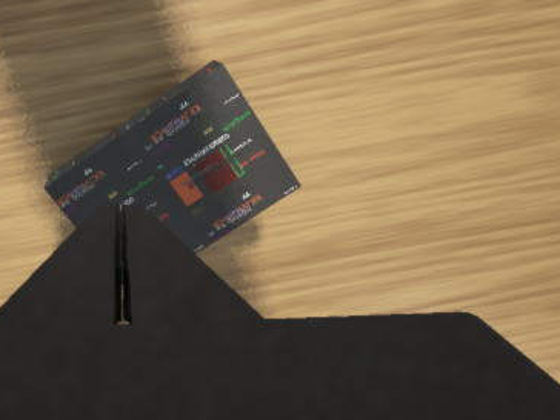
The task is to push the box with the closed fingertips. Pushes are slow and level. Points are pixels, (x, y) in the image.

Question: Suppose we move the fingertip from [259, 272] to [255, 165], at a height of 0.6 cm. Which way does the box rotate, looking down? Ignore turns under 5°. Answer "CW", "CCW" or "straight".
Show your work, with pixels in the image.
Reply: In the image, it goes mostly up.
The center of mass is at [171, 180]. Projected to the push's height, it's at [170, 176].
The push's line passes right of the center of mass.
Pushing up, right of the center of mass, turns it counterclockwise.
Answer: CCW
